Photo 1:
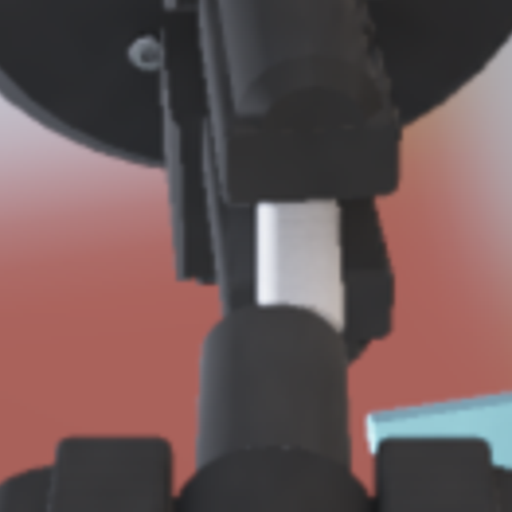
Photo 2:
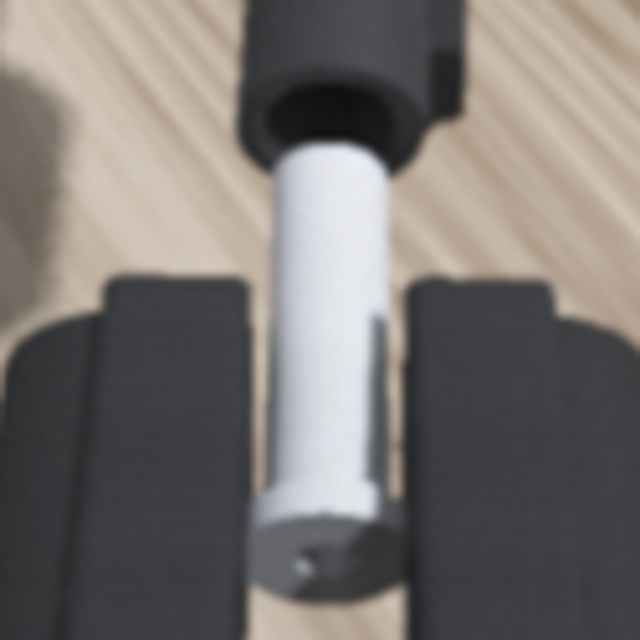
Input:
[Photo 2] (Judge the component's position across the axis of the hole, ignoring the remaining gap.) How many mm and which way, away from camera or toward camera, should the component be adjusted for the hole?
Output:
2 mm toward the camera.
